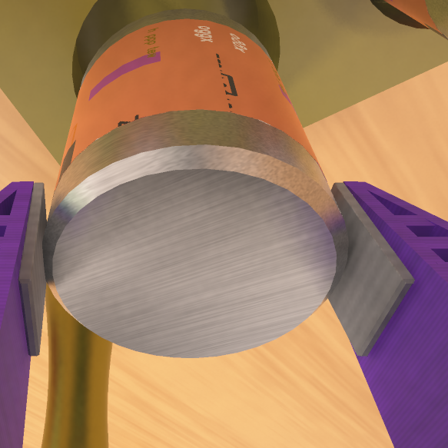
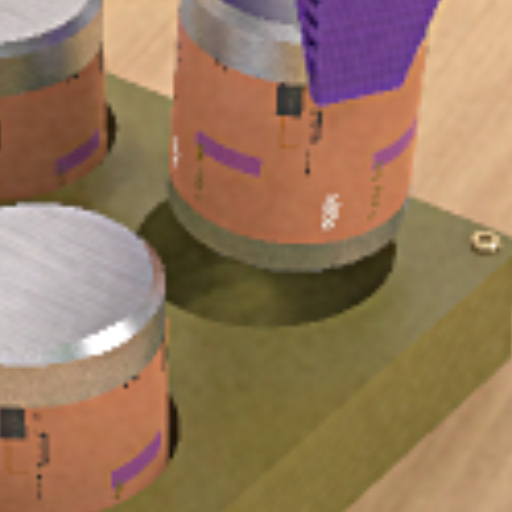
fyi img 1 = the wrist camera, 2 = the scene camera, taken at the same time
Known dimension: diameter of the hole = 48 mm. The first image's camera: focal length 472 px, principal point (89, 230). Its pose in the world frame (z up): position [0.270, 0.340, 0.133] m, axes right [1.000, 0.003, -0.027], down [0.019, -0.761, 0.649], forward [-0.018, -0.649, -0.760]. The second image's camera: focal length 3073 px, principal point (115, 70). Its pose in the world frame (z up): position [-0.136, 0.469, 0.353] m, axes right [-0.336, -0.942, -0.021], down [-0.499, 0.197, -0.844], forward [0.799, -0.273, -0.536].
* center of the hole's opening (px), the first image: (173, 72)
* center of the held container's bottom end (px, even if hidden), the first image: (174, 107)
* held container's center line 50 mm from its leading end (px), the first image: (186, 270)
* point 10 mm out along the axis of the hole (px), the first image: (178, 90)
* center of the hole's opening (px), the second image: (264, 248)
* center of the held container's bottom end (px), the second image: (287, 202)
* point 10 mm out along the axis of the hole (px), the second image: (264, 203)
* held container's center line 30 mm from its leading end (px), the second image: (299, 67)
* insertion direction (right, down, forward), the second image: [0.02, 0.84, 0.54]
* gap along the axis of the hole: 9 mm
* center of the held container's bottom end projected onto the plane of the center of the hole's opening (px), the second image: (286, 243)
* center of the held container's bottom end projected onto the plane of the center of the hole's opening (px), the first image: (170, 90)
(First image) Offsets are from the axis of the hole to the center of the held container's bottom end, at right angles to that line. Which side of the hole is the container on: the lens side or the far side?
the far side
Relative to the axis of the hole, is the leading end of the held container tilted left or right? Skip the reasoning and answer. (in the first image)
right
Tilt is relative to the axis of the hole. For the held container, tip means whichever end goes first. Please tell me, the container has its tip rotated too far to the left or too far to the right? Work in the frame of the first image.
Too far to the right.
